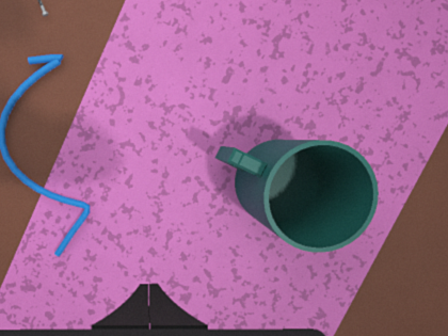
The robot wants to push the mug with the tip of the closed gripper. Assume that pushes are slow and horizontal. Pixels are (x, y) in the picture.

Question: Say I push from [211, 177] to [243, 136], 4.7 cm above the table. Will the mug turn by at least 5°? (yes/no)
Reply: yes
